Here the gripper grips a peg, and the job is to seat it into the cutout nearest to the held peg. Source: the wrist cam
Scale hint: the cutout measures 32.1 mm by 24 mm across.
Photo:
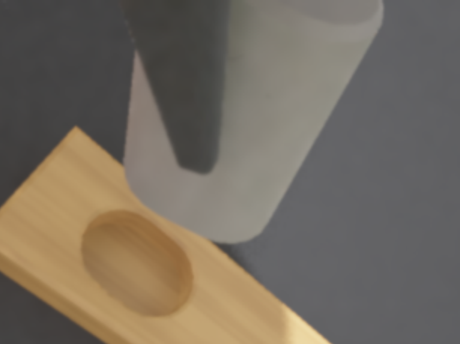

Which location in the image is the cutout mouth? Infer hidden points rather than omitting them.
(141, 262)
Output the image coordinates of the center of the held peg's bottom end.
(199, 190)
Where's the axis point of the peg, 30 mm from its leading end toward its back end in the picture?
(245, 49)
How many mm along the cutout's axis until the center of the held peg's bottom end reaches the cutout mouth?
31.9 mm
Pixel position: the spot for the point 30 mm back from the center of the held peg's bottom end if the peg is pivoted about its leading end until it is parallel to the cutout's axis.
(281, 101)
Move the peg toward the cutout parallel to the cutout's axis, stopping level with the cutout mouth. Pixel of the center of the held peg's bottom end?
(150, 242)
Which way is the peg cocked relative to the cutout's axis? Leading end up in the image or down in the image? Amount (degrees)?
Down, 14 degrees
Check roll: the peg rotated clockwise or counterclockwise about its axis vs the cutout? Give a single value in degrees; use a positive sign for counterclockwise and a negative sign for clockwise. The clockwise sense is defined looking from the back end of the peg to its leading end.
5
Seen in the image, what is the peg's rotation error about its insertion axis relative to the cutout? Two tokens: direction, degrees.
anticlockwise 5
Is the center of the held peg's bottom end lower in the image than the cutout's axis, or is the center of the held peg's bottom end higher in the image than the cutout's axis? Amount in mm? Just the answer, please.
Higher, 6.1 mm
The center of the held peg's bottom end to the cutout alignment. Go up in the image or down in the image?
Down
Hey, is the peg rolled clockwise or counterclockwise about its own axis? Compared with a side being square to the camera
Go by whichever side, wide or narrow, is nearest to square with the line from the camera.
Clockwise
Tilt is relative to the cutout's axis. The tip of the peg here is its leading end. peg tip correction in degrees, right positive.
-11
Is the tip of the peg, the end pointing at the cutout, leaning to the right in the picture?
Yes
